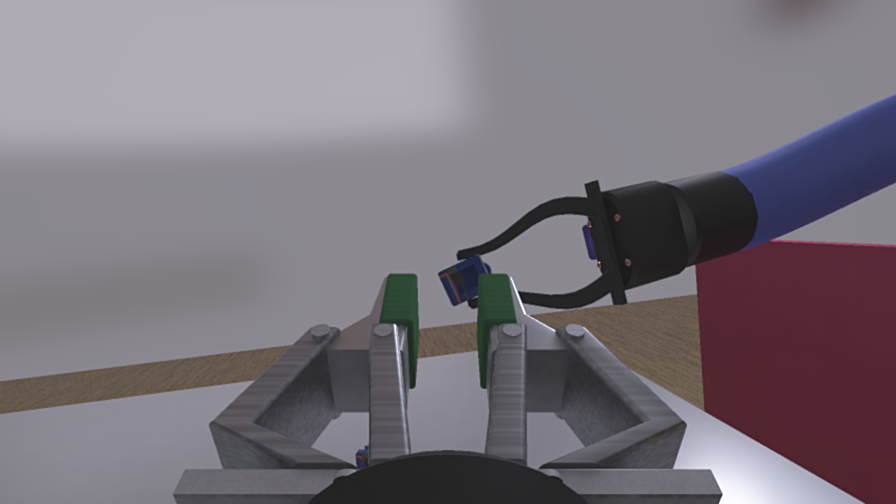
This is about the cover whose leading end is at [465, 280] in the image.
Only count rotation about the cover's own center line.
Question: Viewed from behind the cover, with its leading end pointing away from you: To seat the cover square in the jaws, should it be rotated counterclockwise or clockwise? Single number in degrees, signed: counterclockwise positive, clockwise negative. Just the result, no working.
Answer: 12

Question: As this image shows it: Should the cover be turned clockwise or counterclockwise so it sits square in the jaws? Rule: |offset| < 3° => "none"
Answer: Clockwise

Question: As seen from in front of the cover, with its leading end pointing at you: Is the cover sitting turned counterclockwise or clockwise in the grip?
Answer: Counterclockwise
